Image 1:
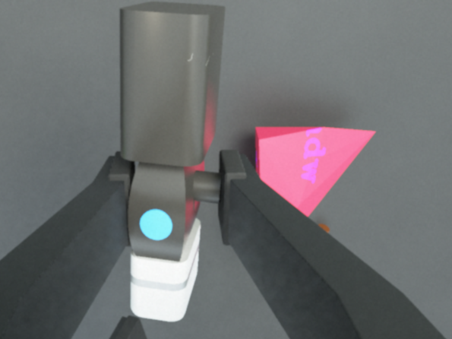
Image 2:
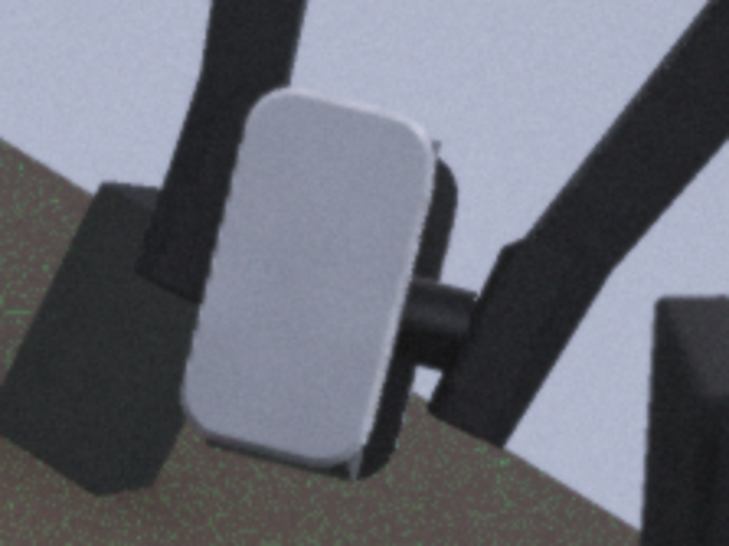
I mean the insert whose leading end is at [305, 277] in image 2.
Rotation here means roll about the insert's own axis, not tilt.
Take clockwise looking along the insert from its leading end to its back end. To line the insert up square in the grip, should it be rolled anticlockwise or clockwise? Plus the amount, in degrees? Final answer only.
11° clockwise

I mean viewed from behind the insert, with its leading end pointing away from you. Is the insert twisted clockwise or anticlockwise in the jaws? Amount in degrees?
11° clockwise

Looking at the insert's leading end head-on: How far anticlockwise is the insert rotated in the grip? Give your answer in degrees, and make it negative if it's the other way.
11
